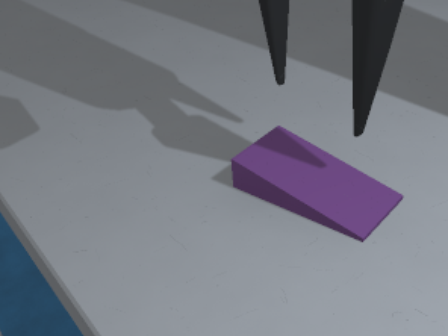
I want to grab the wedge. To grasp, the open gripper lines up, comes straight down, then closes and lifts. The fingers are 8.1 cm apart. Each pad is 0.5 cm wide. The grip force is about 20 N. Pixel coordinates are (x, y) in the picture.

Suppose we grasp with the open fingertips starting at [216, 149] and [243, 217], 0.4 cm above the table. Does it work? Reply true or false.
false
